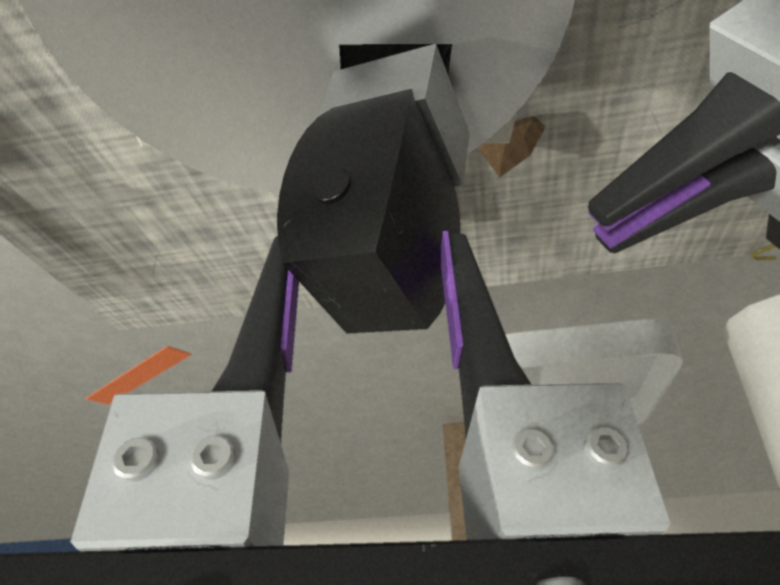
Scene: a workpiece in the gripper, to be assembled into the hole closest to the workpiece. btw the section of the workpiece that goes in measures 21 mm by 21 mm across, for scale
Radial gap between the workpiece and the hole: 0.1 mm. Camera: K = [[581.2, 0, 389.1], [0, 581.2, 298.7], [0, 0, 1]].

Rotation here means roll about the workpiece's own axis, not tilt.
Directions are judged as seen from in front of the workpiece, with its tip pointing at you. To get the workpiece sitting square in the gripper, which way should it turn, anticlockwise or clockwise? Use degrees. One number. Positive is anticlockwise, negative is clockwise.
24
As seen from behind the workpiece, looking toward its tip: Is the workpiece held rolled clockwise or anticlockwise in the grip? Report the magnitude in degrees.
Anticlockwise, 24°
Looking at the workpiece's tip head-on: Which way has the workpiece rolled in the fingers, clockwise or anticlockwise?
Clockwise
